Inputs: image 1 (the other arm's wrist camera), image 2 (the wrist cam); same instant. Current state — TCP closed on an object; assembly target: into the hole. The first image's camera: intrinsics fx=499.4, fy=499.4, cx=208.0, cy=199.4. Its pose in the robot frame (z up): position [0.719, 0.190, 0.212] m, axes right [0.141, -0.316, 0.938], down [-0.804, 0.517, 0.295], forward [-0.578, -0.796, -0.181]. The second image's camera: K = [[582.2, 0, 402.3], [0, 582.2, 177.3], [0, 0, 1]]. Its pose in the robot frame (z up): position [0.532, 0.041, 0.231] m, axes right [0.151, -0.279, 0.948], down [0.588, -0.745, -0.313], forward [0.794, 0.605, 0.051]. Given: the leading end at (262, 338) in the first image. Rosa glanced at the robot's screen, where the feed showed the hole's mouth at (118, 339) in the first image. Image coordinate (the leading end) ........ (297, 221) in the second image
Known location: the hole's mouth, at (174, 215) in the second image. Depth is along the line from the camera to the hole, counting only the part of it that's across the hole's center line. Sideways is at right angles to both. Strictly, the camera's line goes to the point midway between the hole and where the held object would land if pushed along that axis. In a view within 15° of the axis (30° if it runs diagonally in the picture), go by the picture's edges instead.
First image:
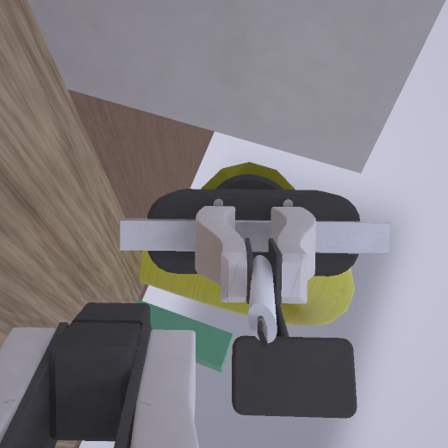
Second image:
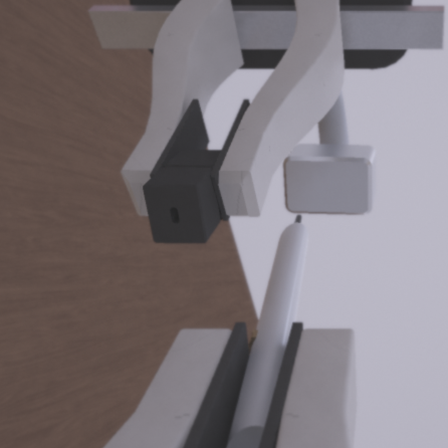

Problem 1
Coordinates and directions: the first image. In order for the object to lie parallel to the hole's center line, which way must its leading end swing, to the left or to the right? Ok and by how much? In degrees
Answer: right, 5°

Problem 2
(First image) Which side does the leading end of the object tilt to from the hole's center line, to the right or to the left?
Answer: left

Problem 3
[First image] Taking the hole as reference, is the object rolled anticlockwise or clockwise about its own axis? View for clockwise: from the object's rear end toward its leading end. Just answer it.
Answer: clockwise

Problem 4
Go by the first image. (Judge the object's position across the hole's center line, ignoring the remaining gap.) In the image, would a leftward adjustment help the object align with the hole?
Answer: Yes

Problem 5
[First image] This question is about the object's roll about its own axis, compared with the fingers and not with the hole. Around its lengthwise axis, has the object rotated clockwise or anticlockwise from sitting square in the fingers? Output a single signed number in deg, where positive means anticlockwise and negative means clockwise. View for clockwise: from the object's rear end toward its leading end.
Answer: -21
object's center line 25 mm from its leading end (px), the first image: (262, 302)
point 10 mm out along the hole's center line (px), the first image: (127, 322)
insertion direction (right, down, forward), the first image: [-0.01, 0.10, -1.00]
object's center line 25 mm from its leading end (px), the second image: (284, 283)
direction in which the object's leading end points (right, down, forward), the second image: [-0.07, -0.40, 0.91]
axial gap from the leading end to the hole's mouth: 3 mm
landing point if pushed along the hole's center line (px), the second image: (300, 214)
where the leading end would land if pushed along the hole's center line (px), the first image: (264, 344)

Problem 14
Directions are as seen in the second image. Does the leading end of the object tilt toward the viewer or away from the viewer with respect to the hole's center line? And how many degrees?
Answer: away, 3°

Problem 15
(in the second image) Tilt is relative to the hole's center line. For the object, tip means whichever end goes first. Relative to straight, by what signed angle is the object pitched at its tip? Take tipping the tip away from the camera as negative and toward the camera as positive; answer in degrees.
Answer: -3°
